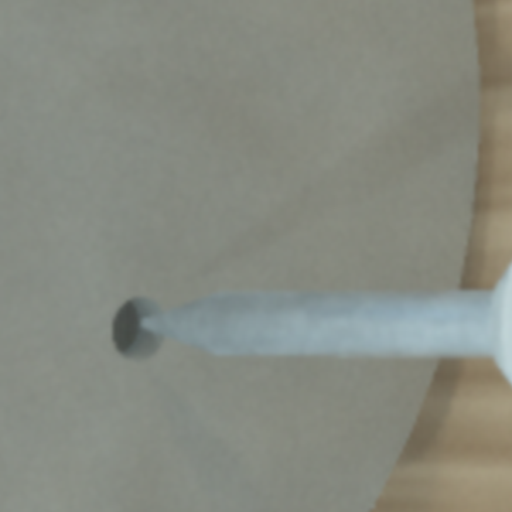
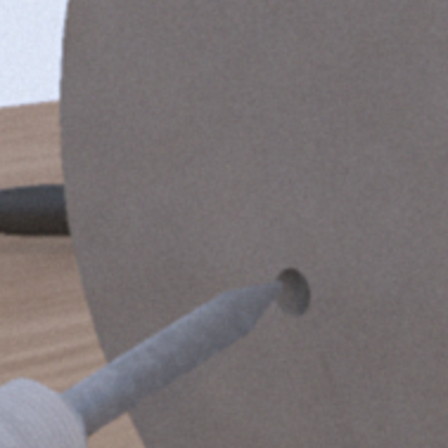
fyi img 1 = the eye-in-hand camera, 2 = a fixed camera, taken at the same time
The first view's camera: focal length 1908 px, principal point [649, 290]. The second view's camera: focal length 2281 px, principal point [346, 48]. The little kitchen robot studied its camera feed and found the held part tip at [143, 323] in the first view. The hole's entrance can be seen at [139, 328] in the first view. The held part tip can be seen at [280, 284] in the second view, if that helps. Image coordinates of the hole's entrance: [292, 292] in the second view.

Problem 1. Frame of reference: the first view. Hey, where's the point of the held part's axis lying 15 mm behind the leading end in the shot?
[311, 323]
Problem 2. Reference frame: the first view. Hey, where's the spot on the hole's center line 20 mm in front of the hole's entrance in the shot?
[312, 352]
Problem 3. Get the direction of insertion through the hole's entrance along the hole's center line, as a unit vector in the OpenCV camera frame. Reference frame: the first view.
[-0.78, -0.07, 0.63]
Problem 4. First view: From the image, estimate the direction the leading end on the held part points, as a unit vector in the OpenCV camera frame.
[-0.92, 0.01, 0.40]
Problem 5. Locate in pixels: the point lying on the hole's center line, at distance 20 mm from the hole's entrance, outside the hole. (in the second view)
[143, 322]
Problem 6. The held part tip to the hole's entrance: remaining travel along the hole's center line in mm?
2.3 mm
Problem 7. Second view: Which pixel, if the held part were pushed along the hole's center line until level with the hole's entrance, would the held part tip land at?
[297, 280]
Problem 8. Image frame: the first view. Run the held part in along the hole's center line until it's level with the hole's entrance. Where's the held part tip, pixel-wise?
[125, 321]
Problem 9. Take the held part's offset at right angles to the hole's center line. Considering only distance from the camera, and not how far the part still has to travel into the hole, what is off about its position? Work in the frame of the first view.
It is too close to the camera
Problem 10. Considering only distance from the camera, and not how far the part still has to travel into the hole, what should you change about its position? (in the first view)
Move it farther from the camera
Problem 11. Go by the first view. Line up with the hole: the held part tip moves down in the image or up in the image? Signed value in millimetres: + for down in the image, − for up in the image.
+0.4
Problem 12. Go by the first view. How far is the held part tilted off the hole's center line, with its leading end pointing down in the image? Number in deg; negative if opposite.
+6
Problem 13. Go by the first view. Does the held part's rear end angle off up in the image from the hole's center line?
Yes
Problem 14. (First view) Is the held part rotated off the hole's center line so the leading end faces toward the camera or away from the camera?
Toward
